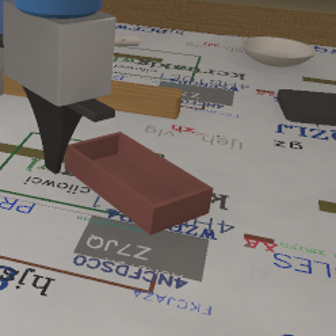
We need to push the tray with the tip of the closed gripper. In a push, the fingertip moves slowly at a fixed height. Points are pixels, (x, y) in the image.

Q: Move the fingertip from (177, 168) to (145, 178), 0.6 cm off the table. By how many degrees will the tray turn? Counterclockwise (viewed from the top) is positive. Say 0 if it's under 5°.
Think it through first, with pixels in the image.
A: In the image, it goes mostly left.
The center of mass is at (133, 181).
The push's line passes through the center of mass.
Pushing left, through the center of mass, slides it with almost no turn.
Answer: 0
